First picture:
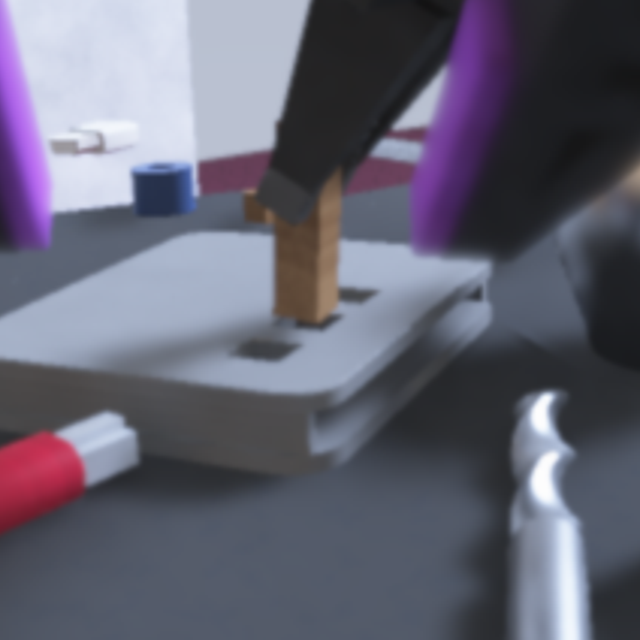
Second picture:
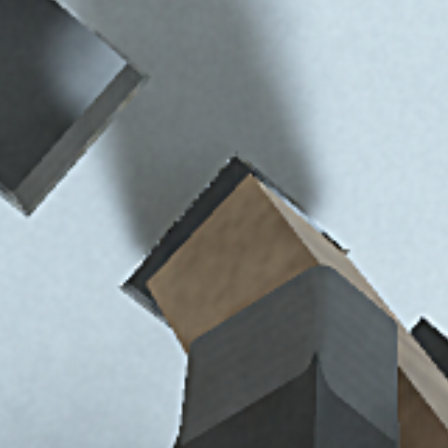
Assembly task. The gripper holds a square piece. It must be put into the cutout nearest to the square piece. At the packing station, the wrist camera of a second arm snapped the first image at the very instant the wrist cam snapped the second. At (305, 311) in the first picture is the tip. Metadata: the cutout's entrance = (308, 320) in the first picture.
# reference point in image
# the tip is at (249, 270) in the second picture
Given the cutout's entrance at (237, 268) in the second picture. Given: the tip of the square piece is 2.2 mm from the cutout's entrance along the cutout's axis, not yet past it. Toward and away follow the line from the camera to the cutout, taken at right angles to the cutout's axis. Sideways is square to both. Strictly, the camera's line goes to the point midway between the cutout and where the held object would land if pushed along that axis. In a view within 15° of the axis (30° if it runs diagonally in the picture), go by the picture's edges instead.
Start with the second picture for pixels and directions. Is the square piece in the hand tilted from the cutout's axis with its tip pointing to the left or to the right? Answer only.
right
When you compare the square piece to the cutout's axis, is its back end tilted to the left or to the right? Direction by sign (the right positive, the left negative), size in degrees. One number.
-5
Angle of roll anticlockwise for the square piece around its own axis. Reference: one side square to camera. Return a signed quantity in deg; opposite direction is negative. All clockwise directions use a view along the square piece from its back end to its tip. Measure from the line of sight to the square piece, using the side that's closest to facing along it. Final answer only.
14
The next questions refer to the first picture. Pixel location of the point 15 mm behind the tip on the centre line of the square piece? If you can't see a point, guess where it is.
(306, 248)
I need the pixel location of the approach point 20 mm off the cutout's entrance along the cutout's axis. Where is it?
(305, 234)
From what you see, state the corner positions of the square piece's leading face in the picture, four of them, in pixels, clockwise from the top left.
(272, 314), (293, 299), (337, 307), (317, 323)
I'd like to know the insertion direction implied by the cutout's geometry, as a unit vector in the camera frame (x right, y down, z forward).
[0.05, 0.92, 0.39]
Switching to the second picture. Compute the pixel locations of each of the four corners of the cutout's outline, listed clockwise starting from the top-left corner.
(236, 156), (345, 250), (237, 375), (123, 286)
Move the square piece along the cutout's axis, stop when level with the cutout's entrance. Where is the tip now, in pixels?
(238, 260)
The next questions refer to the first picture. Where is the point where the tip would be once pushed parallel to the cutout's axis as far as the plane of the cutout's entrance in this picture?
(305, 320)
